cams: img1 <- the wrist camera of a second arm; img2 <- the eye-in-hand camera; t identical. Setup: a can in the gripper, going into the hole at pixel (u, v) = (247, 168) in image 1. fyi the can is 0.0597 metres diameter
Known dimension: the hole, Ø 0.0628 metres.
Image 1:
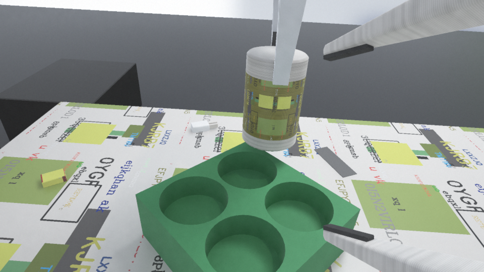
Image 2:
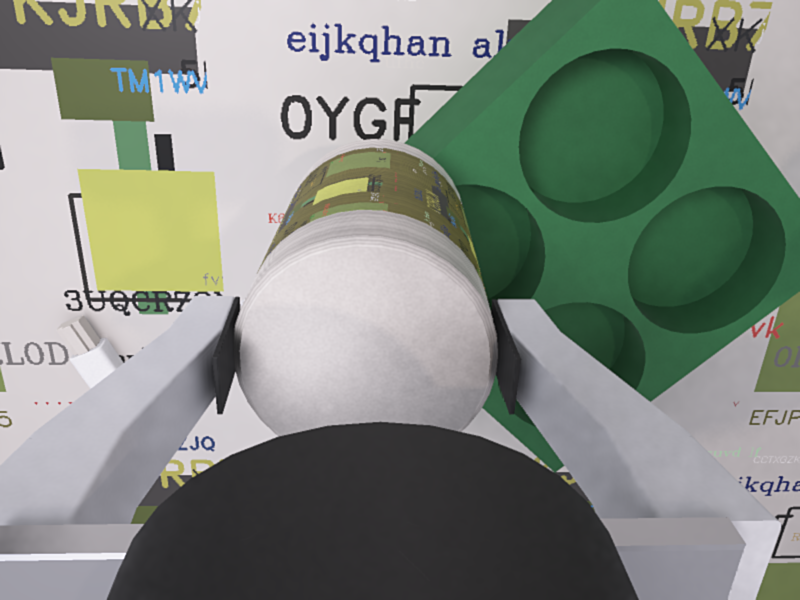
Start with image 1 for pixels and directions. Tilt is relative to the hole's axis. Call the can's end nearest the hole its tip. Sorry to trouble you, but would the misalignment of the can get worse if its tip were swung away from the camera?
No
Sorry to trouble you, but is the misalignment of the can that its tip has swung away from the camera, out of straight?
No
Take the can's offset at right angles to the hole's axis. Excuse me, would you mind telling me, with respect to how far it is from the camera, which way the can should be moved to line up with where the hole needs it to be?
Nearer the camera
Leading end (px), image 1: (268, 138)
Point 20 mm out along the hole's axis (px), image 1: (248, 153)
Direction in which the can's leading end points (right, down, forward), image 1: [-0.05, 0.87, 0.49]
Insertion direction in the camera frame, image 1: [-0.04, 0.85, 0.53]
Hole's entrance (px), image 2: (464, 263)
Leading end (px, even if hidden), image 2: (377, 224)
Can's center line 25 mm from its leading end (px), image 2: (375, 250)
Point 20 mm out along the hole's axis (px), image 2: (472, 284)
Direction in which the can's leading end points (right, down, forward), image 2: [-0.01, -0.43, 0.90]
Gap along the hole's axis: 17.9 mm
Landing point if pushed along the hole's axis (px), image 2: (376, 208)
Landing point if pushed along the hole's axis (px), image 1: (267, 151)
